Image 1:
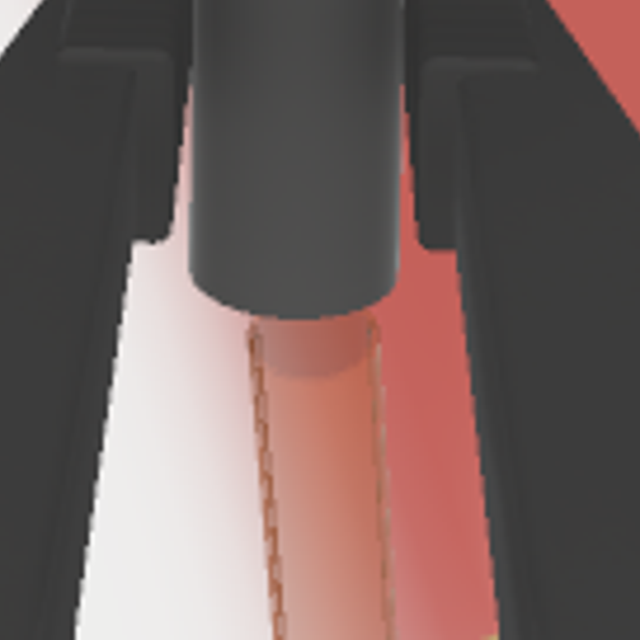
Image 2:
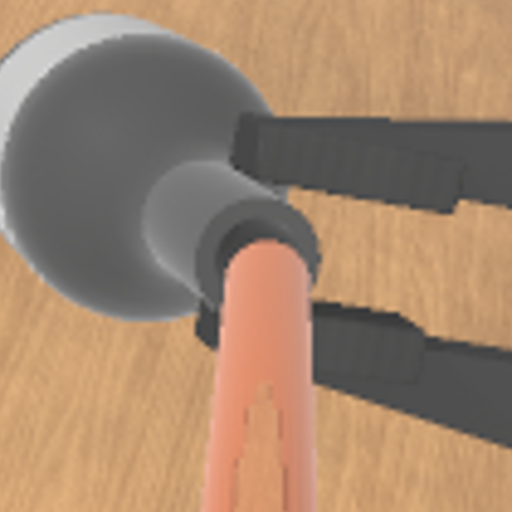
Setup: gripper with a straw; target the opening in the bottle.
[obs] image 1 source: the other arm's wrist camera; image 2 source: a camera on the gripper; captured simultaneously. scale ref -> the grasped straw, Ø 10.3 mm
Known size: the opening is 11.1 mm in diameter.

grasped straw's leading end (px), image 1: (313, 335)
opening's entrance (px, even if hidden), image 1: (293, 268)
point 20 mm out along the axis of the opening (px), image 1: (289, 504)
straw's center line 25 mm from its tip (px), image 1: (330, 570)
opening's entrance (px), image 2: (258, 261)
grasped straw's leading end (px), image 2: (267, 282)
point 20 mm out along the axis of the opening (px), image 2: (300, 292)
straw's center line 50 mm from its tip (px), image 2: (263, 384)
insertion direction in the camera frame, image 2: [-0.23, -0.14, 0.96]
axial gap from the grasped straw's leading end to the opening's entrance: 5.4 mm
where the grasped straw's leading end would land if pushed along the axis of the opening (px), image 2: (256, 273)
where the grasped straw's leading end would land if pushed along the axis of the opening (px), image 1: (314, 270)

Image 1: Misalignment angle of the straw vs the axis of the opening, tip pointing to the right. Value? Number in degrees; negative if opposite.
-4.1

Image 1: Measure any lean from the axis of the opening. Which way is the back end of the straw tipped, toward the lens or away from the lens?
Away from the lens

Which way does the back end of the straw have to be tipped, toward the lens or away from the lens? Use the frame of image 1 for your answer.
Toward the lens

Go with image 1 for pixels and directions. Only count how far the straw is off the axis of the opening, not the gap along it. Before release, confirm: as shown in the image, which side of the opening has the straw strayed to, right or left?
Right

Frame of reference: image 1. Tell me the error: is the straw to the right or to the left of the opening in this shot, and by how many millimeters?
To the right, 1.6 millimeters

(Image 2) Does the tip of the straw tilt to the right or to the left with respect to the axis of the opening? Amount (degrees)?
right, 15.1 deg

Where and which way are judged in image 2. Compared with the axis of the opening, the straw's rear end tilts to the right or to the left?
left
